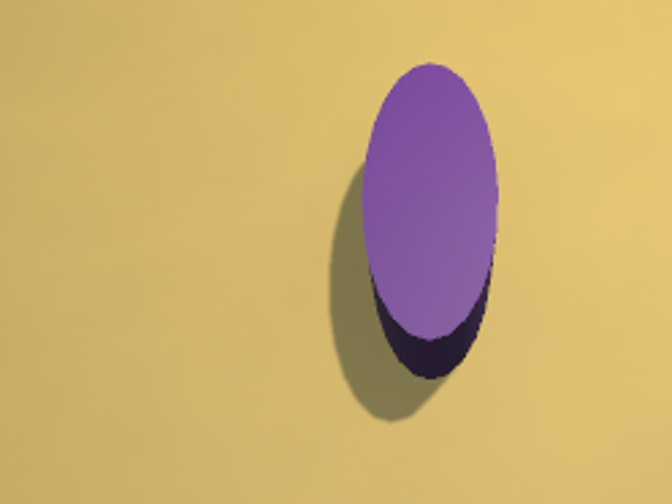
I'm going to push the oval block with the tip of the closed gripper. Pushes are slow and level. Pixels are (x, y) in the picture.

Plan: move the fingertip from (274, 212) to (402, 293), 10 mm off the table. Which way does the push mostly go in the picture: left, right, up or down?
right

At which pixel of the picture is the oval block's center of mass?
(430, 218)

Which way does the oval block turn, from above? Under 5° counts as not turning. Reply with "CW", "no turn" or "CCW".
CCW
